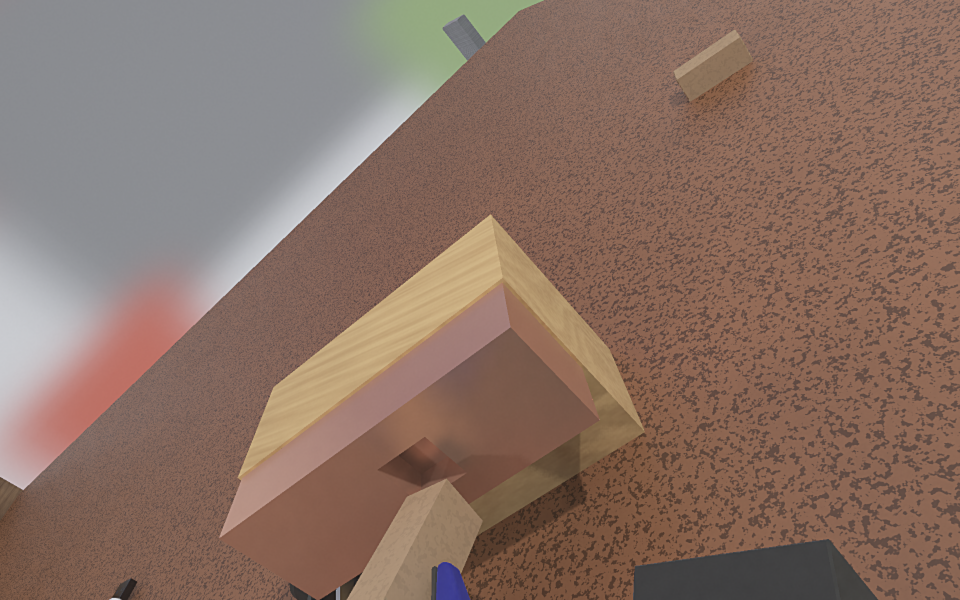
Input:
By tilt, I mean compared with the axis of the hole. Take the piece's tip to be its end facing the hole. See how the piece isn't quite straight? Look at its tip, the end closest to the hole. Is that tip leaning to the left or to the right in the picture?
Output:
Right
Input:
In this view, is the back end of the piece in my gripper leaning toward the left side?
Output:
Yes
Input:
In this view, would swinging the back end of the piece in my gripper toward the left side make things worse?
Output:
Yes
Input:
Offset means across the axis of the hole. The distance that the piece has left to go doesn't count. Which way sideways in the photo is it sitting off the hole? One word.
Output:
right
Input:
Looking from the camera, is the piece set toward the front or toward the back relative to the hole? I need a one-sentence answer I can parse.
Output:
It is set toward the back.
